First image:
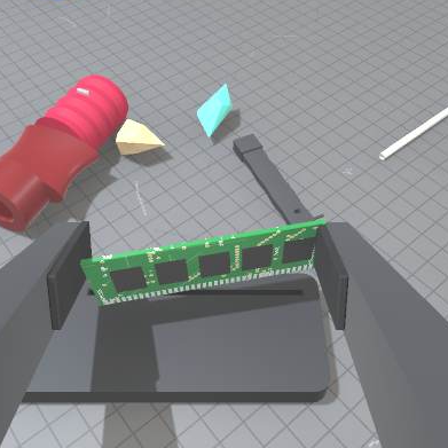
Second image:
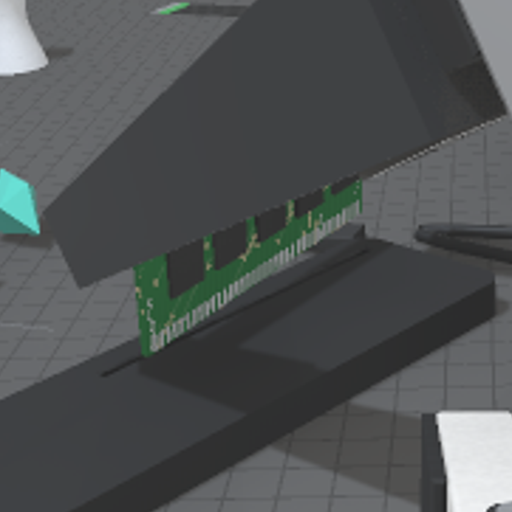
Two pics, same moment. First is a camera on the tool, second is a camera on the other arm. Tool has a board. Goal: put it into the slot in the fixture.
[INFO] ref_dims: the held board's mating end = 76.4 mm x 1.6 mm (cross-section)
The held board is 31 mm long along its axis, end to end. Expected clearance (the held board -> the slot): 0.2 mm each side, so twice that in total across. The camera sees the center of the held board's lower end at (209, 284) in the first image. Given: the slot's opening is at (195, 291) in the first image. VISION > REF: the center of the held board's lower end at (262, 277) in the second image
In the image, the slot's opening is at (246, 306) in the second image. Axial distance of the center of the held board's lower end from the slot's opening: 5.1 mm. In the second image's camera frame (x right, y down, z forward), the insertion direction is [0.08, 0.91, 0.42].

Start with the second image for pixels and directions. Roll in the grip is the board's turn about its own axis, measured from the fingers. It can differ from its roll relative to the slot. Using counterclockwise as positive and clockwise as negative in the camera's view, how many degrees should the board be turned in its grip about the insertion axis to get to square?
-10°
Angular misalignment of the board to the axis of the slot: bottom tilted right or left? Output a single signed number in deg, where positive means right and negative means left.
-4
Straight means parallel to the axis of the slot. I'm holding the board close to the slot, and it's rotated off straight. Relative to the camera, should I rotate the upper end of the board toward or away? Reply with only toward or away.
away
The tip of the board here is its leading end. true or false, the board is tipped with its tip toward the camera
false
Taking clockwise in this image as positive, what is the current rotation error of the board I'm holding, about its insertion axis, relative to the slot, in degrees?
-10°
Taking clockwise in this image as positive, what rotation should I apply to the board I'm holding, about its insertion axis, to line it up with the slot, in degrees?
+10°
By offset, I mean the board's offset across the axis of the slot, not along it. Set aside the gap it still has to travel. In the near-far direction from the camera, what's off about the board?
It's too far from the camera.
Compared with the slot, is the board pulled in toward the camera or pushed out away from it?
Pushed out
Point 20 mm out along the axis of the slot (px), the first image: (193, 259)
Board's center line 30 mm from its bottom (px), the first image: (205, 242)
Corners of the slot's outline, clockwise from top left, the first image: (92, 289), (298, 289), (299, 294), (91, 294)
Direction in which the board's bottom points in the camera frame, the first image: [0.02, 0.59, 0.80]
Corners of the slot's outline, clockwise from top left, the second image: (103, 370), (361, 249), (368, 251), (109, 373)
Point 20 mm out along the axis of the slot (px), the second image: (235, 220)
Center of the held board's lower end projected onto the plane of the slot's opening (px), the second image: (265, 298)
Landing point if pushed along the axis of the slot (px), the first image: (209, 292)
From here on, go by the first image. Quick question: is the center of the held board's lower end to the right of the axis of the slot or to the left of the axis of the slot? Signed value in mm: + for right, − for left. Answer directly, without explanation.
+5.1
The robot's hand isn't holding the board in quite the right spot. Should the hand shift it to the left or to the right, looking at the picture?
It should shift it to the left.
